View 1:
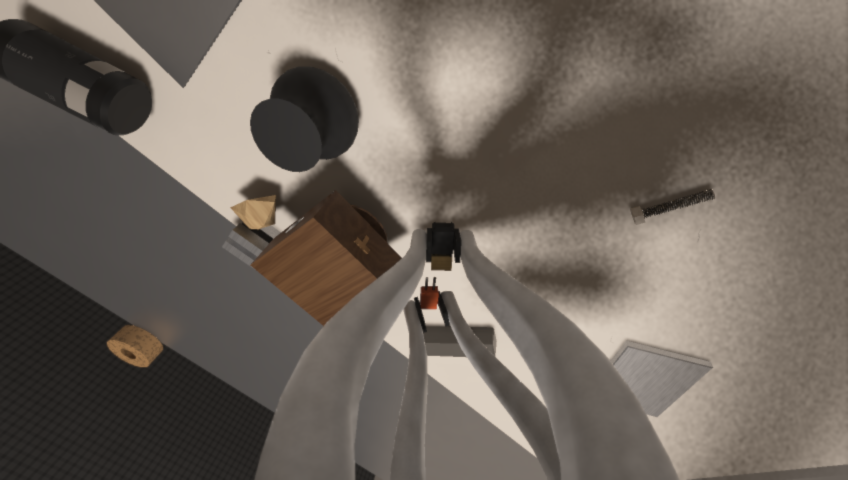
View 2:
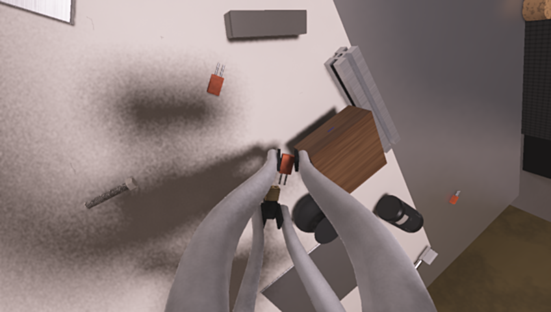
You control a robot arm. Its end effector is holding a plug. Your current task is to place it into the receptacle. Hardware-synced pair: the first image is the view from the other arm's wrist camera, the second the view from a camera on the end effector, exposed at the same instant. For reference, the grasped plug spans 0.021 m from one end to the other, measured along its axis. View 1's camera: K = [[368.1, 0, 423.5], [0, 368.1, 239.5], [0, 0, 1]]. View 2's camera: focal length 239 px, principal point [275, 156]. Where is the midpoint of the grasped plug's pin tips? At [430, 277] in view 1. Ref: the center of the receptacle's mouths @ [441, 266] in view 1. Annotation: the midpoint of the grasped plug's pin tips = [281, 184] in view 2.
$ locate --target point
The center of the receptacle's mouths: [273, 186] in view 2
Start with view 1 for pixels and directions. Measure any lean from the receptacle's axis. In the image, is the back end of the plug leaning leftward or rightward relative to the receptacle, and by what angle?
Leftward, 3°
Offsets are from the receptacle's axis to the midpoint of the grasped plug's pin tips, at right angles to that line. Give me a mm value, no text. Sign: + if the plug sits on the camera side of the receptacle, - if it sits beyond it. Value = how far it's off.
4
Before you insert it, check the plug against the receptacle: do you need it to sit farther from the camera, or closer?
Farther
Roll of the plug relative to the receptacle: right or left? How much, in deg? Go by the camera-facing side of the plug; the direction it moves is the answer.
Unclear from this view: probably between 8° left and 22° right. I'd look again from closer, or from another side.
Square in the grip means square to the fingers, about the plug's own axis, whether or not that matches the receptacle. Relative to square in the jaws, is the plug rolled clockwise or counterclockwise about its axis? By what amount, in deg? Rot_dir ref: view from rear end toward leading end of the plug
Hard to tell from this view: probably between 5° clockwise and 25° counterclockwise. A closer look or another angle would help.
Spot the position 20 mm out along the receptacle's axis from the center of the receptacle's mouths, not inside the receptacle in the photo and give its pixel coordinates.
[439, 296]
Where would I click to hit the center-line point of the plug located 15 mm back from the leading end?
[428, 299]
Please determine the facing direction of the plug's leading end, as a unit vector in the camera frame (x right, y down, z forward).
[0.06, -0.74, -0.67]
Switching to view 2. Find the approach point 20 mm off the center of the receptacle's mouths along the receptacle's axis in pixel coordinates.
[278, 158]
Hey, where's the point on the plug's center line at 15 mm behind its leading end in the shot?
[286, 162]
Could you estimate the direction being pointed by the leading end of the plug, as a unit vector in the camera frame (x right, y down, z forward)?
[-0.20, 0.95, 0.23]
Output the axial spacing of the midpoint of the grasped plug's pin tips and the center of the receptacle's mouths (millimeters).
4
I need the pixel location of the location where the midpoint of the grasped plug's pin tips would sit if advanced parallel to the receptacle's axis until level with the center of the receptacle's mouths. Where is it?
[280, 189]
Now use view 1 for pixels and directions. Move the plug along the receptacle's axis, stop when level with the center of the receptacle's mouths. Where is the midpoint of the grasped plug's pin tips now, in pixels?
[431, 272]
